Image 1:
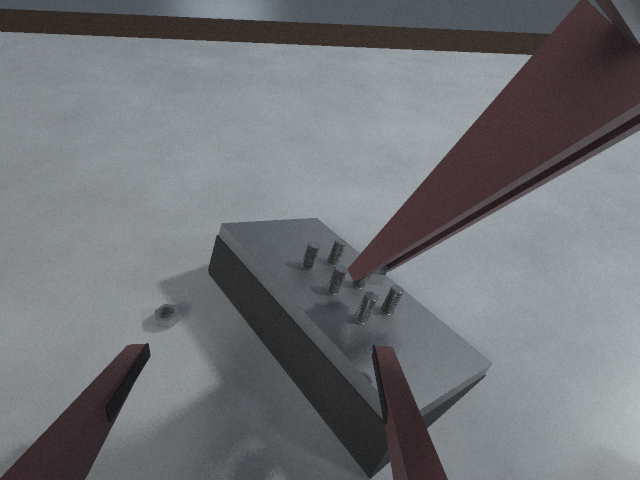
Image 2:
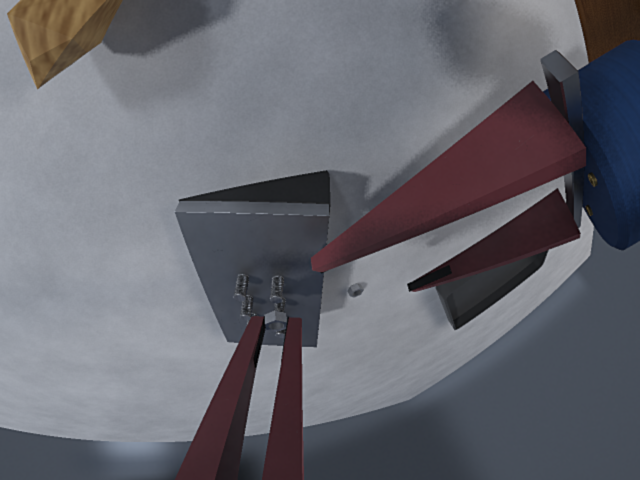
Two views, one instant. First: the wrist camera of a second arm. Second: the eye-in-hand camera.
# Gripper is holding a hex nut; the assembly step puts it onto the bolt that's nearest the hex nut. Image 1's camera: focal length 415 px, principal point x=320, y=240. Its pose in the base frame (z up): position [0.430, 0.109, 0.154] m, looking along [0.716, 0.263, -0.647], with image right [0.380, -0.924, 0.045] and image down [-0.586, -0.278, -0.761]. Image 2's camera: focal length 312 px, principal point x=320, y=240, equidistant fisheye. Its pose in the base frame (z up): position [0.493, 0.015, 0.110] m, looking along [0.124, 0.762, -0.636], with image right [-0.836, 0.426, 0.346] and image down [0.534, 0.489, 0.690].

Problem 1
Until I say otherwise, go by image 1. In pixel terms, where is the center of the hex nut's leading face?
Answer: x=371, y=276
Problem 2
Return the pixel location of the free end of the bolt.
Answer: x=372, y=295
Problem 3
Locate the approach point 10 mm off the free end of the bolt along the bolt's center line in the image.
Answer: x=381, y=275
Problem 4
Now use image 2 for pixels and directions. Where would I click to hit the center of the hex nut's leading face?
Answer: x=275, y=316
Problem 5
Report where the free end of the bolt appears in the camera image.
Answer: x=275, y=300
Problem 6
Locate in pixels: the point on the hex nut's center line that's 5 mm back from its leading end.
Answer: x=276, y=325
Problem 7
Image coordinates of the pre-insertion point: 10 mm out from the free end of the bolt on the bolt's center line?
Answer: x=274, y=319
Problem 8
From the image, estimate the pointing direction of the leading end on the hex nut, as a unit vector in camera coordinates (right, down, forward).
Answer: [-0.14, -0.71, 0.69]
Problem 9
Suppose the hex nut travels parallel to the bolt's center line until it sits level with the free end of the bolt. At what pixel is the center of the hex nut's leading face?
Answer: x=276, y=304
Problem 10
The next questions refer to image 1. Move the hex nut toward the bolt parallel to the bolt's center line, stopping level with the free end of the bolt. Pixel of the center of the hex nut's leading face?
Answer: x=365, y=289
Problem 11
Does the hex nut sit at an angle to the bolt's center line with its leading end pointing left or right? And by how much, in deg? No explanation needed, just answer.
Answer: 4° right
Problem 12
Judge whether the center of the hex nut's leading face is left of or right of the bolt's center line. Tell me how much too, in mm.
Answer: 3.4 mm left
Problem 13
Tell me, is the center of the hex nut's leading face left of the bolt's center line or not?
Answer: Yes
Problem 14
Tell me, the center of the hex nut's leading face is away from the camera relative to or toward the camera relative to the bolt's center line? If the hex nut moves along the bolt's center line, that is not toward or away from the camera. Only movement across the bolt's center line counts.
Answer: Away
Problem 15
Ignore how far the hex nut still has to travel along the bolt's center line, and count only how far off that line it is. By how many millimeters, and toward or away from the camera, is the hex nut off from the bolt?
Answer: 1.8 mm away from the camera.
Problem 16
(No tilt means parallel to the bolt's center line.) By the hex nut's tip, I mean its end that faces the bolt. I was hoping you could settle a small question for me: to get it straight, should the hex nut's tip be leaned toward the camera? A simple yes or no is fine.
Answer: Yes
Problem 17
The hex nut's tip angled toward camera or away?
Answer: away
